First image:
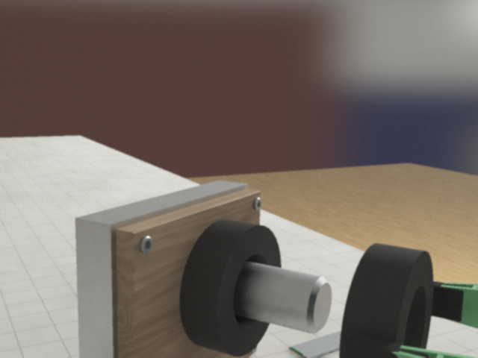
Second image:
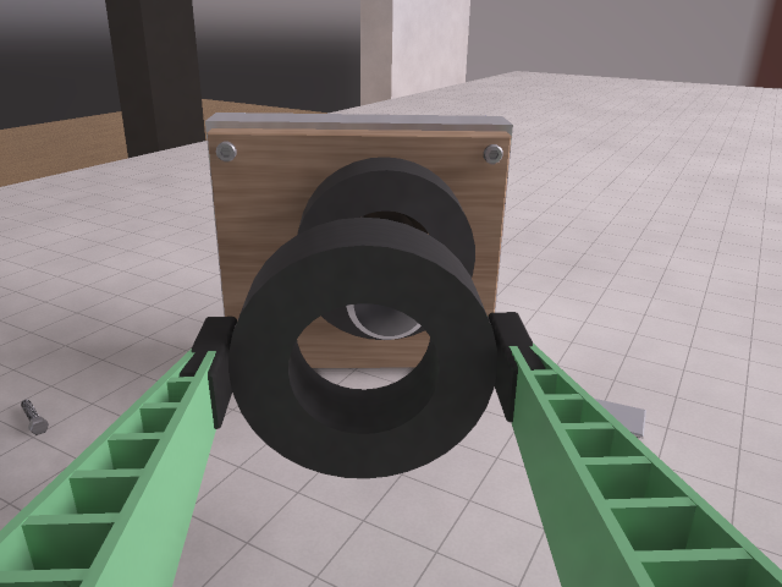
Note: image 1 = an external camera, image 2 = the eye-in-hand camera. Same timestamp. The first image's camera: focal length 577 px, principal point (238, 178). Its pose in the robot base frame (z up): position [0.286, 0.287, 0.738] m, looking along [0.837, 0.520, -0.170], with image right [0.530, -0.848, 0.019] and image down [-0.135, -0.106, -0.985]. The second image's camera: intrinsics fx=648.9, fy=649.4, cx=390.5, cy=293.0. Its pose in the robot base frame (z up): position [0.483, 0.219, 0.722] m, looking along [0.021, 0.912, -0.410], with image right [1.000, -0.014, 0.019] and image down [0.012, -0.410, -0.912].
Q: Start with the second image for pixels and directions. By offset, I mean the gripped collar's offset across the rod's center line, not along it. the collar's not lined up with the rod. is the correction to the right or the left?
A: to the right
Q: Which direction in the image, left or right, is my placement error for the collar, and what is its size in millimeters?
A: Left, 7 mm
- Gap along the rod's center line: 19 mm
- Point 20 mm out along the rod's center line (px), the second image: (393, 341)
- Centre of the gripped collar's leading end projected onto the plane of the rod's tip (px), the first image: (316, 306)
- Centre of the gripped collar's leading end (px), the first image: (366, 317)
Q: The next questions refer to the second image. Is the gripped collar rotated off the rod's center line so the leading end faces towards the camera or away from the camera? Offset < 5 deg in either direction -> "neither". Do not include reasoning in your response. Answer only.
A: neither
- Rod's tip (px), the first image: (323, 306)
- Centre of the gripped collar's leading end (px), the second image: (363, 331)
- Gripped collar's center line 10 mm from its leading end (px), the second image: (364, 353)
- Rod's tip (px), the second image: (389, 304)
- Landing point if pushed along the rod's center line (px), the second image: (363, 297)
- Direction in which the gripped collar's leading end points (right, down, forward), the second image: [-0.04, -0.41, 0.91]
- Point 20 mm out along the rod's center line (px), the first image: (373, 317)
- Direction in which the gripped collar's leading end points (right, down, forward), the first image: [-0.86, -0.10, 0.49]
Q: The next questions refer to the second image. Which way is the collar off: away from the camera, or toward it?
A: toward
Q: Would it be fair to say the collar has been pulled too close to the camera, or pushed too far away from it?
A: pulled
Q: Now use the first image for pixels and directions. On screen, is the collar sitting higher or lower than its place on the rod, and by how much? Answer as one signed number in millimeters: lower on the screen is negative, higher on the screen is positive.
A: -1 mm
